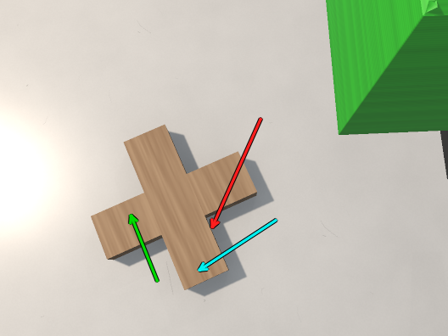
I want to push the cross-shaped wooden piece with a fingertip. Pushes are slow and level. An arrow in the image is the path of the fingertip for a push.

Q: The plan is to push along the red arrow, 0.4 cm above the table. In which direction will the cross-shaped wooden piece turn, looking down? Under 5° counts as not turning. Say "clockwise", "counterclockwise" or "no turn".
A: clockwise
